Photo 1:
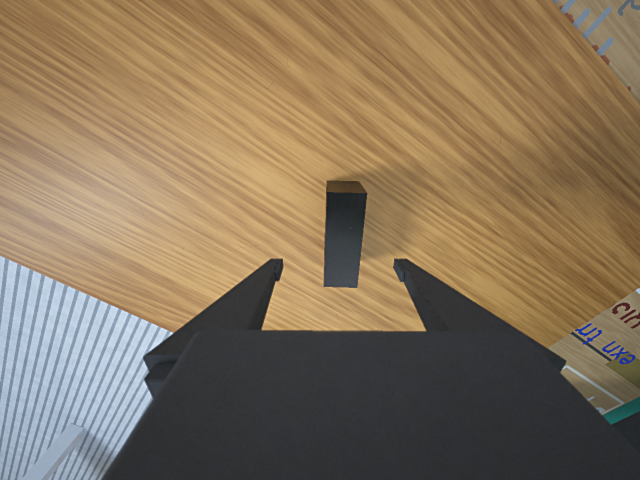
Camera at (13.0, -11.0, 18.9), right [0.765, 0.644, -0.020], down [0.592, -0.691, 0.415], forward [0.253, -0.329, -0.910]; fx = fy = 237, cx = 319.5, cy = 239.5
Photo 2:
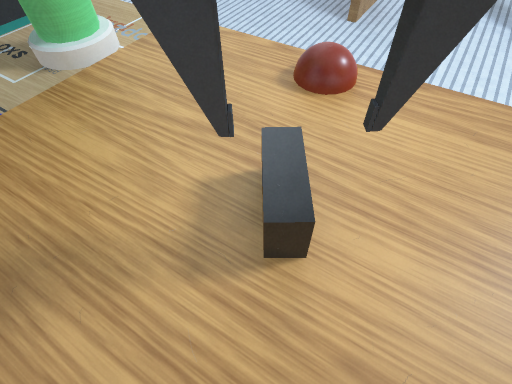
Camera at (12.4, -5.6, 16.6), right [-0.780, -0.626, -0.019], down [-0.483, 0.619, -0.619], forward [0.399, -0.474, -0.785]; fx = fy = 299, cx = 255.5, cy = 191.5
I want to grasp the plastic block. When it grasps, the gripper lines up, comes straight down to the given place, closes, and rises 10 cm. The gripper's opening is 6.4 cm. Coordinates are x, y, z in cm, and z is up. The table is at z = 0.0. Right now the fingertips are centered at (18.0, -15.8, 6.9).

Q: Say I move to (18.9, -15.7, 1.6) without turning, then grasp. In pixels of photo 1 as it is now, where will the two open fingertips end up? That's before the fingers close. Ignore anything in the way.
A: (302, 235) and (383, 234)

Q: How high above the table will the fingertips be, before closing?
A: 1.6 cm

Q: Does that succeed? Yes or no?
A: Yes

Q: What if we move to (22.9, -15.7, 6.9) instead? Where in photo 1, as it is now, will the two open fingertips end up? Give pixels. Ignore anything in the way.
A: (344, 304) and (446, 305)

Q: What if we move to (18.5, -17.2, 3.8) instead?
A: (283, 258) and (371, 258)
